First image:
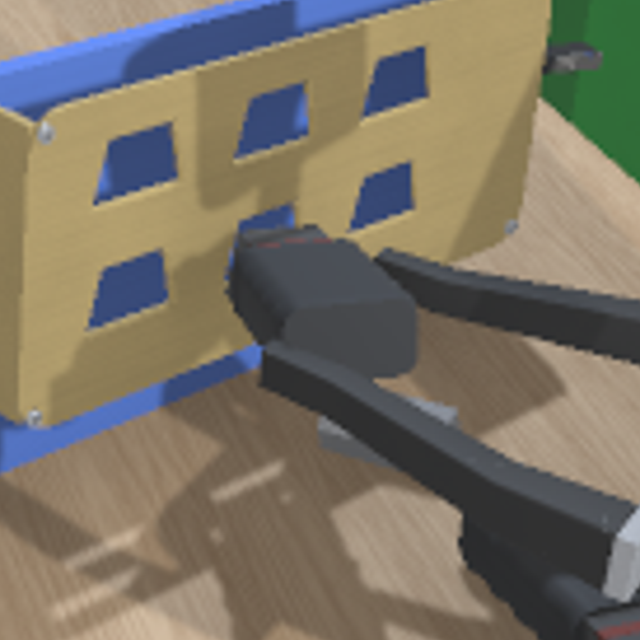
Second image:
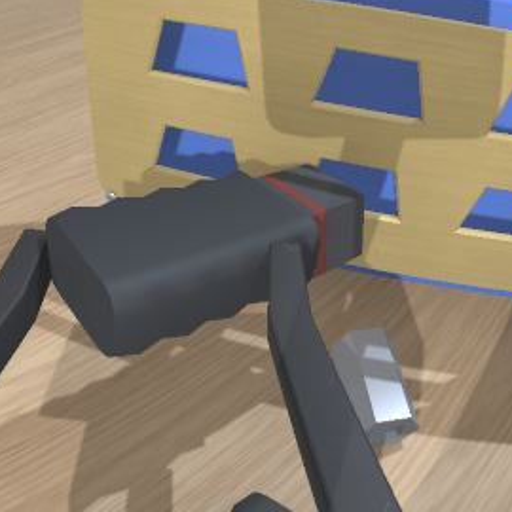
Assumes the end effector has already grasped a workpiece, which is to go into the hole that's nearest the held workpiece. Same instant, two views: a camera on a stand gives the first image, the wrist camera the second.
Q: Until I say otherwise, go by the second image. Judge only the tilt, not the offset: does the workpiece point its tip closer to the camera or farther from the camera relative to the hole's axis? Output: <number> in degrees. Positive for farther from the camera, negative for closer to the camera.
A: 11
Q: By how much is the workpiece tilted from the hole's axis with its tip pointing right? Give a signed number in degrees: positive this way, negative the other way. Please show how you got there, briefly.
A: Tip at (331, 204)
50 mm back along its center line: (202, 248)
If it were straight, that would be at (295, 325)
The difference has a component of 111.6 px left
At about 3.97 px/mm, that's 111.6 / 3.97 = 28.1 mm
Its back end leans asin(28.1 / 50) = 34° that way, so its tip points right
Answer: 34
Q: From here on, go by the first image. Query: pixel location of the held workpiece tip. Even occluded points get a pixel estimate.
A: (277, 256)
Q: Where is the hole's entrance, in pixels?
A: (267, 241)
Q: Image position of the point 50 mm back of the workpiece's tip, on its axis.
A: (318, 303)
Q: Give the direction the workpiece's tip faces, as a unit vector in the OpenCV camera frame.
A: [-0.15, -0.25, 0.96]
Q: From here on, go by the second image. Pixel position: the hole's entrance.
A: (353, 190)
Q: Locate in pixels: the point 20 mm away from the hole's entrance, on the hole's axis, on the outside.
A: (344, 229)
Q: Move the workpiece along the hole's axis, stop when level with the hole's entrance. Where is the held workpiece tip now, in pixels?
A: (336, 185)
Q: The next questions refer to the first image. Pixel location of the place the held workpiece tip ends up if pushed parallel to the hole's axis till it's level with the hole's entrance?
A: (253, 245)
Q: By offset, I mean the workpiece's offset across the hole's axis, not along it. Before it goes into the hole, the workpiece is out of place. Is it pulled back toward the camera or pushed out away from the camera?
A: Pulled back
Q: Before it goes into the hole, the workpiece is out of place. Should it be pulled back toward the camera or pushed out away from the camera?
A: Pushed out
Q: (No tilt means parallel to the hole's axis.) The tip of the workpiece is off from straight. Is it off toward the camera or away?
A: away
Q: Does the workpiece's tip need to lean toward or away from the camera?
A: It needs to lean toward the camera.
